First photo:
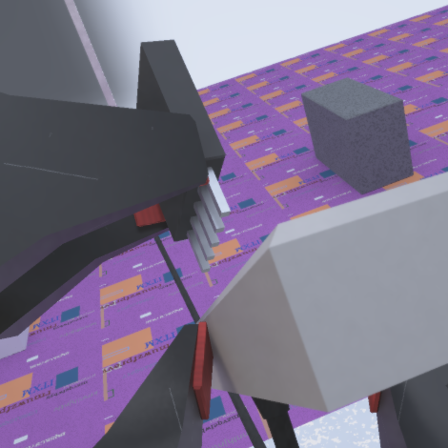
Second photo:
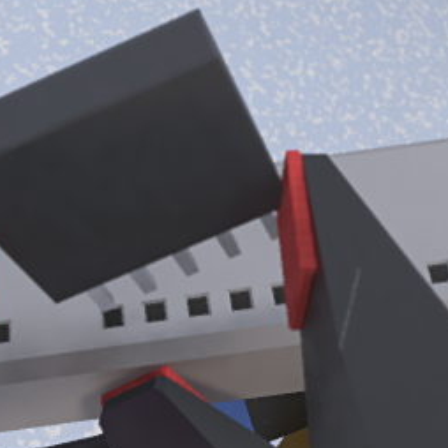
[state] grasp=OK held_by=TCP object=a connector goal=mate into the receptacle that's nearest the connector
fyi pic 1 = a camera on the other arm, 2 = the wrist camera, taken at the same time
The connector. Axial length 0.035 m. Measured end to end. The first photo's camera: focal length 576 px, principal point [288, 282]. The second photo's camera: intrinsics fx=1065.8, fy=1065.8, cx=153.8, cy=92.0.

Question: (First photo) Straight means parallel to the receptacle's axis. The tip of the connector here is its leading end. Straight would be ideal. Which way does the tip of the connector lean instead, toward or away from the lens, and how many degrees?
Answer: Toward the lens, 14°
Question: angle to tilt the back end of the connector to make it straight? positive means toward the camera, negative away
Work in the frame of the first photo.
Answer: +14°
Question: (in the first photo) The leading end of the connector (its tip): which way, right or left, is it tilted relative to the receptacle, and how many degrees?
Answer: Right, 3°
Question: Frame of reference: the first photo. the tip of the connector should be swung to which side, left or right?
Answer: left
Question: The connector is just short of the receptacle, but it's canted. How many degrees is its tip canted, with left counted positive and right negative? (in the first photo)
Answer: -3°
